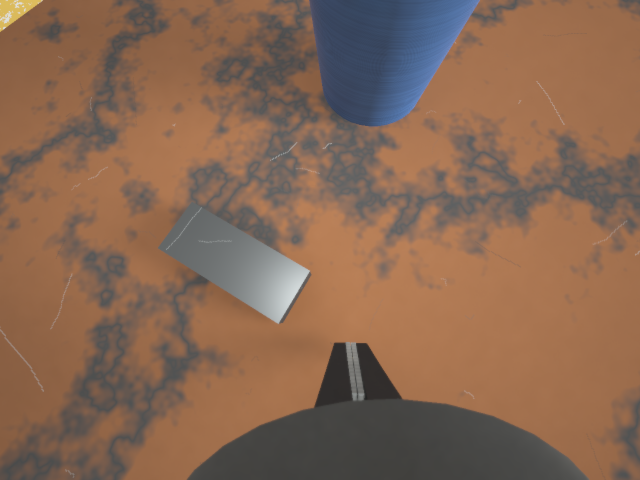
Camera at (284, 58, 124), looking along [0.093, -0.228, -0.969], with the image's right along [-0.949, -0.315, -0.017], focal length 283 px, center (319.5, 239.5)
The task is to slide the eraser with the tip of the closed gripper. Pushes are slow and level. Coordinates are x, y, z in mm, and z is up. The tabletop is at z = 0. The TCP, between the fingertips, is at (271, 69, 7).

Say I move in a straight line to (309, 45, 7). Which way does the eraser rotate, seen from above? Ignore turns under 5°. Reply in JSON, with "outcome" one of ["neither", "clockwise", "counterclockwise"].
{"outcome": "counterclockwise"}

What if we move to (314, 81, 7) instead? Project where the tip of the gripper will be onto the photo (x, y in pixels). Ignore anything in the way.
(236, 343)

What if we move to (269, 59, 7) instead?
(360, 325)

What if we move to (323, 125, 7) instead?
(165, 461)
